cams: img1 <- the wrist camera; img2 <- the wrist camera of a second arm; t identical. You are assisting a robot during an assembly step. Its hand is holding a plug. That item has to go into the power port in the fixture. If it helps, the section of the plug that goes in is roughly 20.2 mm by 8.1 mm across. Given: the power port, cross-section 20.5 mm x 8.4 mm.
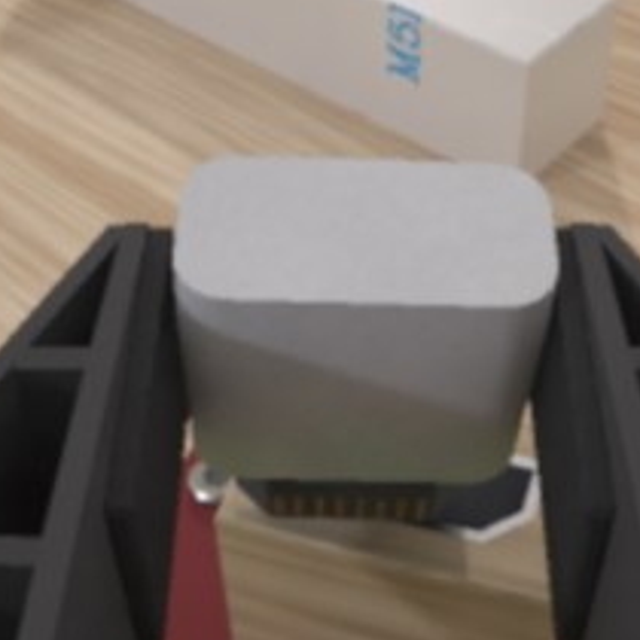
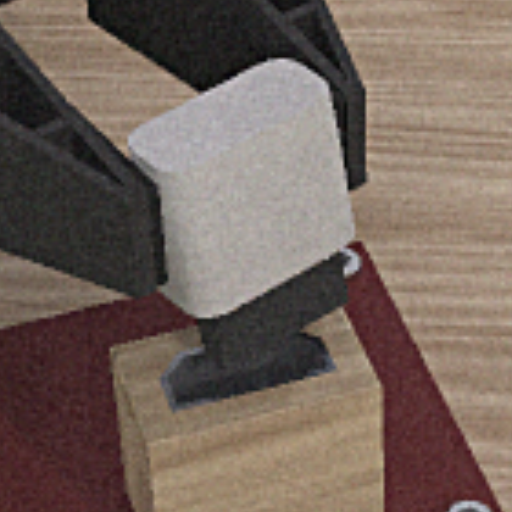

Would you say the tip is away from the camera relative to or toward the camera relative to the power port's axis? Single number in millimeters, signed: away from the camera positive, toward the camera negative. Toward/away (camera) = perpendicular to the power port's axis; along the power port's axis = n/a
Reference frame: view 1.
-2

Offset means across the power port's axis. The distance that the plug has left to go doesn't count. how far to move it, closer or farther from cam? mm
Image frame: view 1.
farther, 2 mm

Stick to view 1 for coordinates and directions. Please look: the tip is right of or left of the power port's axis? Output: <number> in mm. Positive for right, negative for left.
-6

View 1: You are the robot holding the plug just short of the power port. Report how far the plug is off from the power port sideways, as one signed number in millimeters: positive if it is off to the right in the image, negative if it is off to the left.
-6 mm

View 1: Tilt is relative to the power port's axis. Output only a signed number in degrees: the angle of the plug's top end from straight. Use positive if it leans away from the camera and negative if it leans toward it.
-8

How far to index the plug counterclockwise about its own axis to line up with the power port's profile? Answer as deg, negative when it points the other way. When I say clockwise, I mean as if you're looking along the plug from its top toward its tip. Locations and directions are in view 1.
-18

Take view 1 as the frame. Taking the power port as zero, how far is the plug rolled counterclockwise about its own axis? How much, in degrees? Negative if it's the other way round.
18

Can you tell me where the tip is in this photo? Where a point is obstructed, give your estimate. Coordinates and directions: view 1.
[349, 480]

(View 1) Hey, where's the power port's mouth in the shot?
[415, 477]

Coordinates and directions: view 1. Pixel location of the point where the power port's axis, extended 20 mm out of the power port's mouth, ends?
[423, 323]

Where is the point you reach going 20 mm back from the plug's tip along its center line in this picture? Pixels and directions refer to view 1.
[358, 349]

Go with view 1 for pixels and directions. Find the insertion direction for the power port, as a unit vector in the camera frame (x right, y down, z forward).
[0.00, 0.69, 0.72]

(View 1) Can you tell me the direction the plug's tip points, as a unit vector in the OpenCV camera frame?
[-0.04, 0.59, 0.81]

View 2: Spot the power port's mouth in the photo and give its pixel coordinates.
[243, 365]

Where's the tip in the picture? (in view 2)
[270, 324]

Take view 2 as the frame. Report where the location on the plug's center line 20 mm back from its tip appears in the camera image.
[246, 204]

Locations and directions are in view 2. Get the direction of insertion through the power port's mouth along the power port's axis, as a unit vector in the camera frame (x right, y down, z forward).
[0.05, 0.75, 0.66]

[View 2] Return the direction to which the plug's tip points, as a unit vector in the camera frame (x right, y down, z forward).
[0.16, 0.80, 0.58]

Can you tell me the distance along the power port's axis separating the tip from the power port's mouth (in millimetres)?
2

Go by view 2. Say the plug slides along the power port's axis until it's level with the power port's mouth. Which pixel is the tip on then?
[271, 337]

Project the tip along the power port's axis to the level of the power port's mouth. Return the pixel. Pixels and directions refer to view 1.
[349, 496]
